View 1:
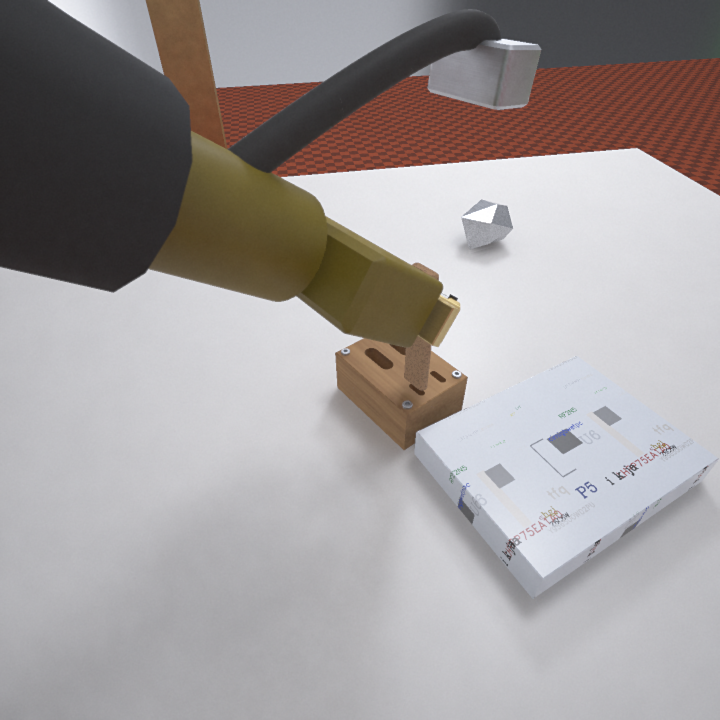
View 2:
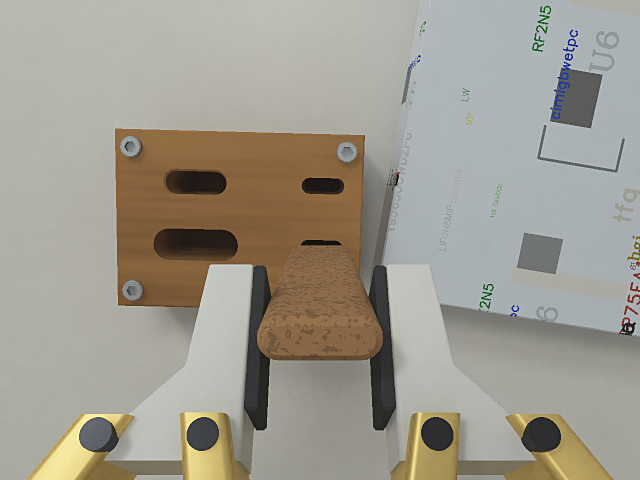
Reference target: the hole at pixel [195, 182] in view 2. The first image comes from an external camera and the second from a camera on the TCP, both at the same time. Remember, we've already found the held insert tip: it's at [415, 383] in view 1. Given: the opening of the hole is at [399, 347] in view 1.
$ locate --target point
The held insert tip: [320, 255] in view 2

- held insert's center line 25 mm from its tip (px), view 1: [417, 354]
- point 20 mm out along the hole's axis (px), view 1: [400, 325]
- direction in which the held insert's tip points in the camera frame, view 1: [0.01, 0.74, 0.67]
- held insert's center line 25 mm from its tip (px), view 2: [320, 269]
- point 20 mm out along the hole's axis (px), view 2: [178, 183]
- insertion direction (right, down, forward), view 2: [0.00, -0.11, 0.99]
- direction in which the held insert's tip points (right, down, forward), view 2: [0.00, -0.11, 0.99]
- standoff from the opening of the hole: 6.6 mm
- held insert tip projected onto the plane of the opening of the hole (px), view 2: [320, 252]
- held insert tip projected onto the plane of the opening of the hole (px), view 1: [414, 390]
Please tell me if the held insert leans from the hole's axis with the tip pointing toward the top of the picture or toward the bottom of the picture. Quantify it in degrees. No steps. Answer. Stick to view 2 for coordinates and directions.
0°
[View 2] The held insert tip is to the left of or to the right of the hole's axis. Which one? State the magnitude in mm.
38.7 mm right
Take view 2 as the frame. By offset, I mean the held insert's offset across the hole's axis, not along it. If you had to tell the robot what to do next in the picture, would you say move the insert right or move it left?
I'd say move it left.
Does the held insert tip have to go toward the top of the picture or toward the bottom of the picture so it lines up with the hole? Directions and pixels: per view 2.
up
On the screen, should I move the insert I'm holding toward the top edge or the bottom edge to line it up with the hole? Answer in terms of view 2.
top
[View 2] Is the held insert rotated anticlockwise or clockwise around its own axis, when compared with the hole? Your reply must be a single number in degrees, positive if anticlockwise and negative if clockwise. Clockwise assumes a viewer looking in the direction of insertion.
1
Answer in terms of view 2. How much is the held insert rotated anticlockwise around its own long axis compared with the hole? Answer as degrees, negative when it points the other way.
1
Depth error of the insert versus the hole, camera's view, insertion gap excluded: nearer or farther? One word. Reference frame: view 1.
nearer
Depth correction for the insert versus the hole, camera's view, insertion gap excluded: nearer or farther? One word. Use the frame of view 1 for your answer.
farther
